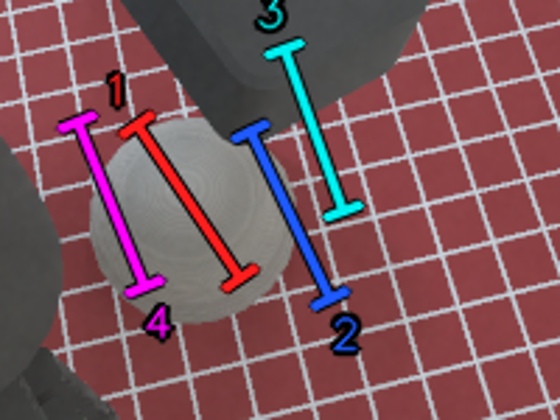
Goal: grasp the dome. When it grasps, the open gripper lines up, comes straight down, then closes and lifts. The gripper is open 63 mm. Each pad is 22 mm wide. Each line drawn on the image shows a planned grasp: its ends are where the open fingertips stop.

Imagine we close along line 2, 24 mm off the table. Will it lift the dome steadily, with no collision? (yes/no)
no
